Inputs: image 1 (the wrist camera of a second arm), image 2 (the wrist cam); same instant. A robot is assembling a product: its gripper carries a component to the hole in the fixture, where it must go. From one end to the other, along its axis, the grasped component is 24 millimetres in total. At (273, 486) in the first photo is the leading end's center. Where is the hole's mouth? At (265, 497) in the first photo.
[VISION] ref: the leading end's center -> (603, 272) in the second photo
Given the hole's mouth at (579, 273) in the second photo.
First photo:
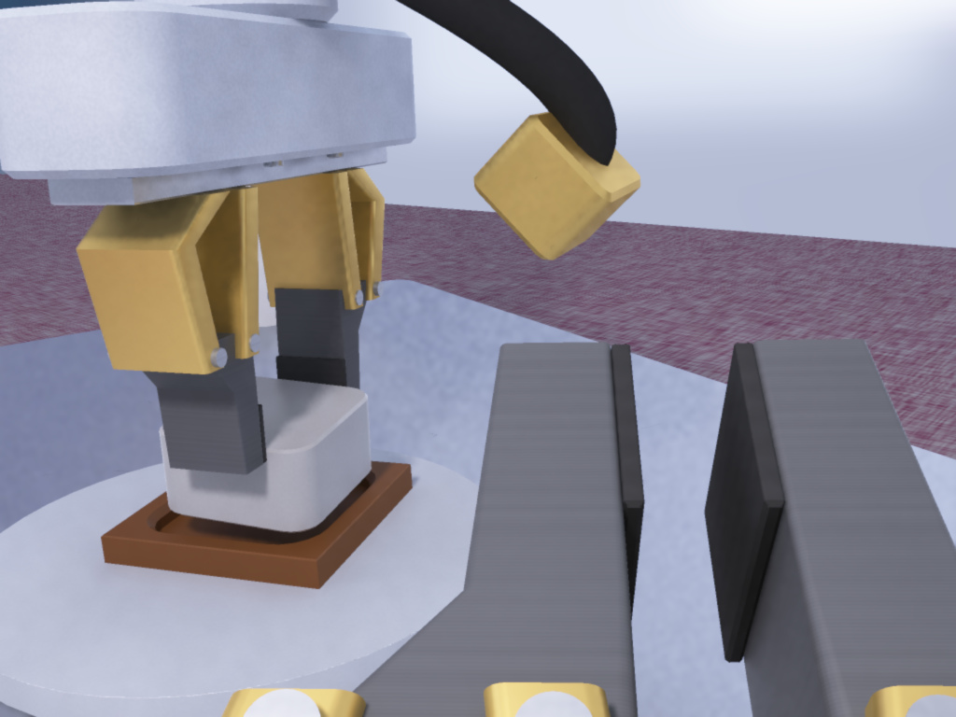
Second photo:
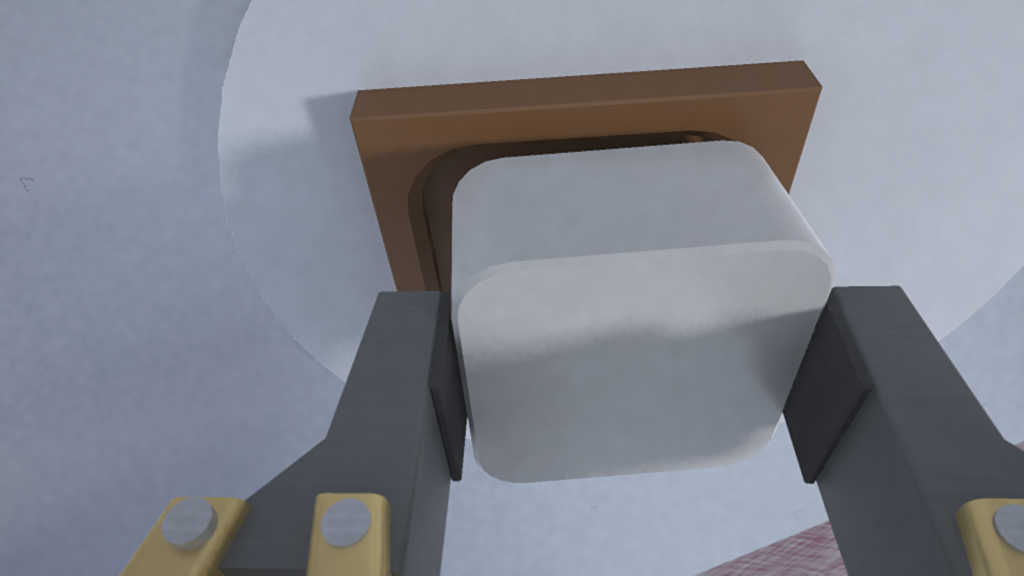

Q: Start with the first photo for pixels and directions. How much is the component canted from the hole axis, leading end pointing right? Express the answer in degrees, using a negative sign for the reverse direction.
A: -1

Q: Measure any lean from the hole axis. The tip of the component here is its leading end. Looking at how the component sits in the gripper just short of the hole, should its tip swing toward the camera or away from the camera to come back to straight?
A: Its tip should swing 4° toward the camera.

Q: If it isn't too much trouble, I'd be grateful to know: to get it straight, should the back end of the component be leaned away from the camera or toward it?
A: Away

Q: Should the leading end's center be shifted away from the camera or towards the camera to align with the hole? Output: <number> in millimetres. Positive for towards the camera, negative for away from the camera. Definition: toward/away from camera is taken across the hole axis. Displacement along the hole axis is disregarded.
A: -6

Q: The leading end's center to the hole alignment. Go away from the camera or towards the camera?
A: Away
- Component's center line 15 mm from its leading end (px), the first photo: (269, 438)
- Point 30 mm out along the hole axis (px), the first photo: (254, 399)
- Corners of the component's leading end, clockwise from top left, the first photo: (161, 511), (245, 445), (376, 464), (307, 536)
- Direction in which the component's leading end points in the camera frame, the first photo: [0.01, 0.94, 0.34]
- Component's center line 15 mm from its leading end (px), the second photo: (621, 339)
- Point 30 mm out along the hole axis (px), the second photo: (598, 421)
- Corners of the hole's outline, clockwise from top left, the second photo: (409, 160), (757, 138), (703, 356), (453, 369)
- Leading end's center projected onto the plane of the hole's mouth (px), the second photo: (600, 250)
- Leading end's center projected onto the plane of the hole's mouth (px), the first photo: (275, 503)

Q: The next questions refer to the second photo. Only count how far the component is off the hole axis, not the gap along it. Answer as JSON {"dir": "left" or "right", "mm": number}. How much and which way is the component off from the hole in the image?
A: {"dir": "right", "mm": 4}

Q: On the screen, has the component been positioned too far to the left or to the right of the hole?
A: It has been positioned too far to the right.
